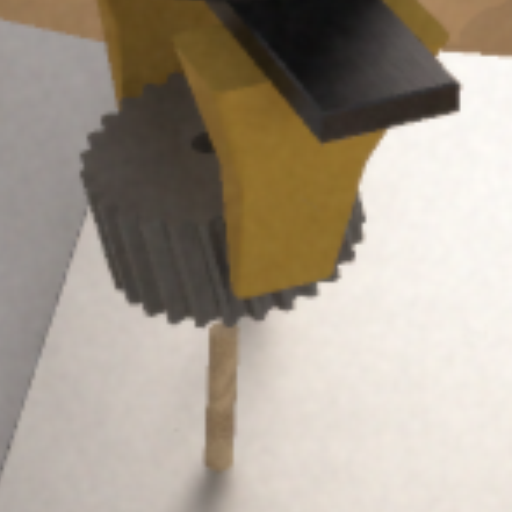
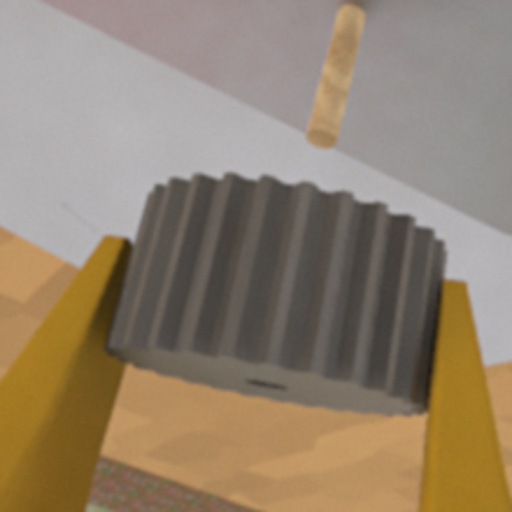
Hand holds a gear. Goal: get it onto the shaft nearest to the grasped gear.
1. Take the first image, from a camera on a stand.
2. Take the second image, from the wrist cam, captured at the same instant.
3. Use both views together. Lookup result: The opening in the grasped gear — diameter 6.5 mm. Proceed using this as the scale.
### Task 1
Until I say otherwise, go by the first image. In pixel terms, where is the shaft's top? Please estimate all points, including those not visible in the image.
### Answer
[224, 329]
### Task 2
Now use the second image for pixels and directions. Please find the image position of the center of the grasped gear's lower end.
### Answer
[297, 230]
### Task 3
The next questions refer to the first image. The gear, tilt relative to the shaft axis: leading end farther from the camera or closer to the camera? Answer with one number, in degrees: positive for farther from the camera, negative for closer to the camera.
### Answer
6
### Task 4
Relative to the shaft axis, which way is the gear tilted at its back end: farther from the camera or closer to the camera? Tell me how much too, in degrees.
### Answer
6° closer
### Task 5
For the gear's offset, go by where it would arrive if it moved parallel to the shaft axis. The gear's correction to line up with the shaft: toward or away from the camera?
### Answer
Toward
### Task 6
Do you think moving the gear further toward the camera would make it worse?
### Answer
No
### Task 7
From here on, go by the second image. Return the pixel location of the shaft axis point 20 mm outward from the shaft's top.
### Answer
[297, 236]
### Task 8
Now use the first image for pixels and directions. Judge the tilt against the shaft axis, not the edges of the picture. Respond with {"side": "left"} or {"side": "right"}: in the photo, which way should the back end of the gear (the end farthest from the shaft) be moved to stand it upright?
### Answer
{"side": "right"}
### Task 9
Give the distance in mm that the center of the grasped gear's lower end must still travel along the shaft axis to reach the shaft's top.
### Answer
19.9 mm
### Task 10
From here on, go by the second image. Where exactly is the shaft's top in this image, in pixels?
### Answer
[321, 138]
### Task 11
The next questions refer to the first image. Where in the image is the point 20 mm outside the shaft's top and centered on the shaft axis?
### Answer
[228, 241]
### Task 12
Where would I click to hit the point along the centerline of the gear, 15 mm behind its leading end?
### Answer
[219, 178]
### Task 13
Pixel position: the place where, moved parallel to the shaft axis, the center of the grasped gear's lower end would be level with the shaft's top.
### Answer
[231, 328]
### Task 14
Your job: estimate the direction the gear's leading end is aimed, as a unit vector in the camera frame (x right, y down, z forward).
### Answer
[0.30, 0.76, 0.58]
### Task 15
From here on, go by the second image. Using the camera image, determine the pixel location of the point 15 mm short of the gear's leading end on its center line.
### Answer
[278, 325]
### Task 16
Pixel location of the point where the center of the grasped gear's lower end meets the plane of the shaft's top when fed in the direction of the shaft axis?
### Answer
[321, 133]
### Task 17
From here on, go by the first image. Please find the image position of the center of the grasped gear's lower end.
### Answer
[235, 240]
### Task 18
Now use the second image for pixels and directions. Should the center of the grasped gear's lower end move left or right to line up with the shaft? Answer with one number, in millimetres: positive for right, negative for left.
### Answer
0.3
